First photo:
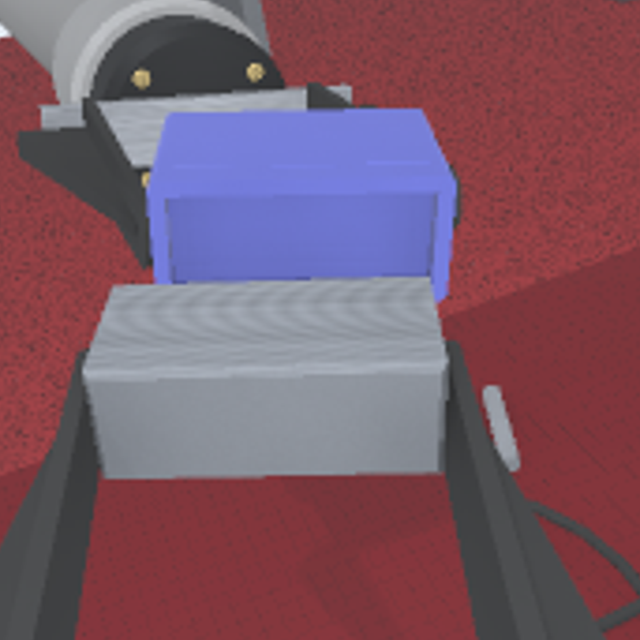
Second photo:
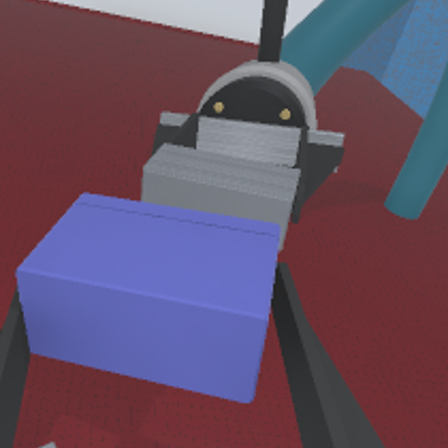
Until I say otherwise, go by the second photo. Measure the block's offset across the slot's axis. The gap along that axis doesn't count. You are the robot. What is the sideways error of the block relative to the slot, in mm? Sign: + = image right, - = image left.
+6 mm
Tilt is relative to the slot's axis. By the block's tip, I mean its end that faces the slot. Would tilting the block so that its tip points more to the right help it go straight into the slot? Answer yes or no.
yes
